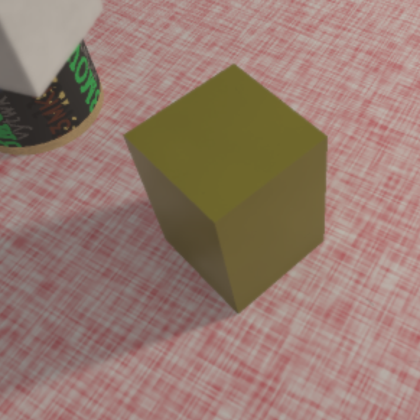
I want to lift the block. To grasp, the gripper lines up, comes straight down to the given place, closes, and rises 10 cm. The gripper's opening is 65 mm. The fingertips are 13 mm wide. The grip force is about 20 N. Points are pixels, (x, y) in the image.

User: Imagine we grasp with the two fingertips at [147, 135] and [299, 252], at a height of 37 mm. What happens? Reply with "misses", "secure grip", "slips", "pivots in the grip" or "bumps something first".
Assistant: secure grip
